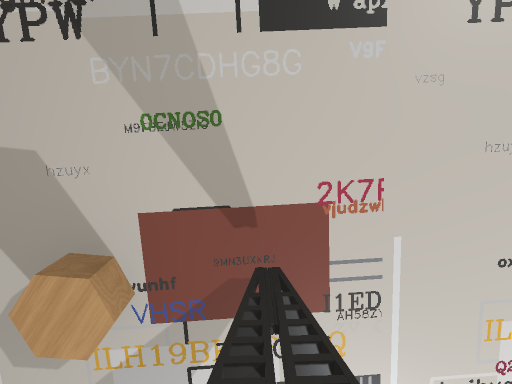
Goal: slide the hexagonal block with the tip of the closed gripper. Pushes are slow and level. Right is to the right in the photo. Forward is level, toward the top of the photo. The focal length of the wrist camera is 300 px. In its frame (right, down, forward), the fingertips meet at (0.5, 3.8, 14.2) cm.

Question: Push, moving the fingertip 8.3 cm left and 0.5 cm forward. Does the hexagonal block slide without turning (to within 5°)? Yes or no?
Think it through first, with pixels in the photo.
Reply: The push goes from (267, 271) to (87, 264).
In the photo, it goes mostly left.
The center of mass is at (77, 303).
The push's line passes above the center of mass.
Pushing left, above the center of mass, turns it counterclockwise.
Answer: No

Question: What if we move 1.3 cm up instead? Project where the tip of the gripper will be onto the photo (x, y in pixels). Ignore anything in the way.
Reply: (269, 284)

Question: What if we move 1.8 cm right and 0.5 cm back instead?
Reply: (305, 280)
